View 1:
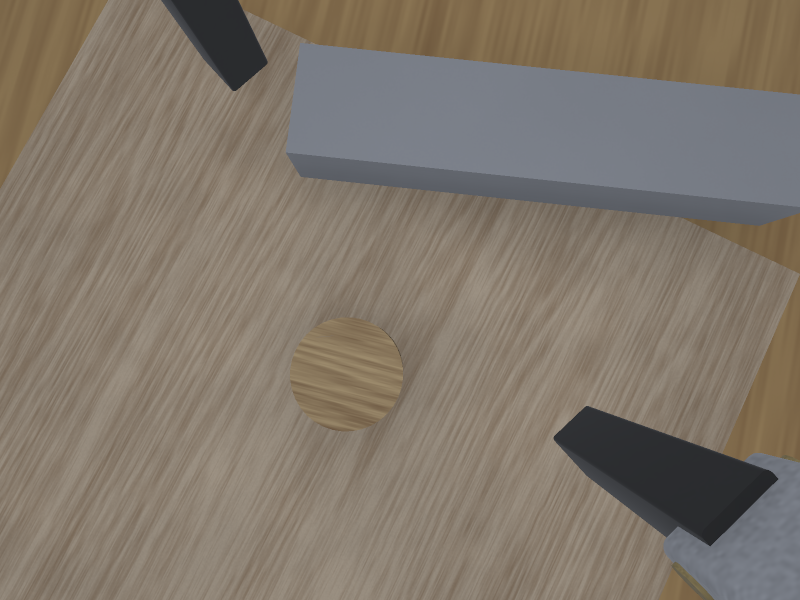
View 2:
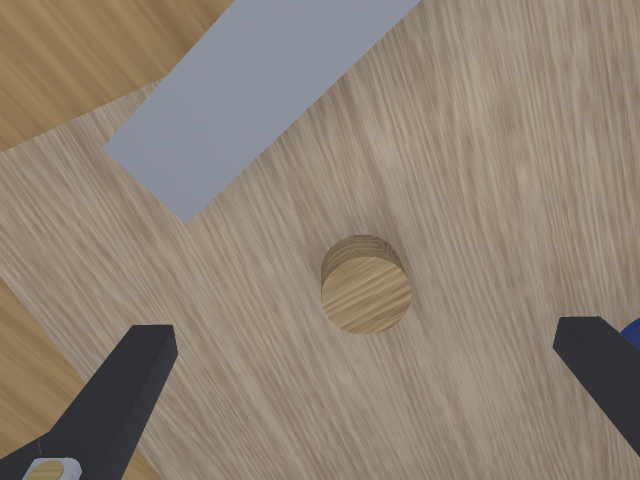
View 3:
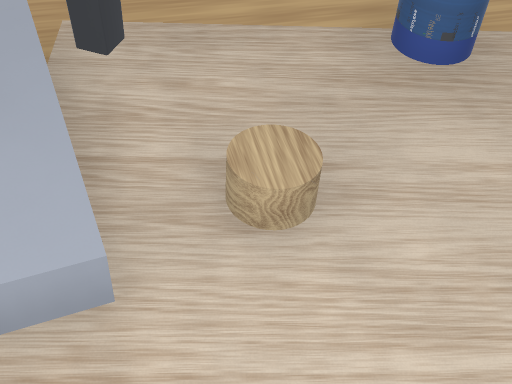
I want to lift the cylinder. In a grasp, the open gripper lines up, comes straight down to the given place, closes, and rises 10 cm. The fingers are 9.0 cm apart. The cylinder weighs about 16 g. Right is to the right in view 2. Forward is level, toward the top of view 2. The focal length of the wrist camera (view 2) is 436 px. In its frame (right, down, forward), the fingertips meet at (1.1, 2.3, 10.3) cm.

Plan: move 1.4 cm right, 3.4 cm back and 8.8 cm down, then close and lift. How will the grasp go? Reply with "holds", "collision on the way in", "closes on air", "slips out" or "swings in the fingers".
holds
